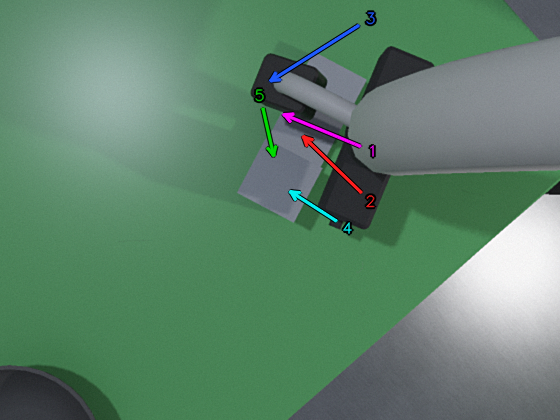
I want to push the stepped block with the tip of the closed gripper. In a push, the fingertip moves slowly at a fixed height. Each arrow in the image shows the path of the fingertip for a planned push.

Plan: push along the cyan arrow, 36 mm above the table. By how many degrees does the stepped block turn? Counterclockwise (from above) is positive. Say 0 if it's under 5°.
-10
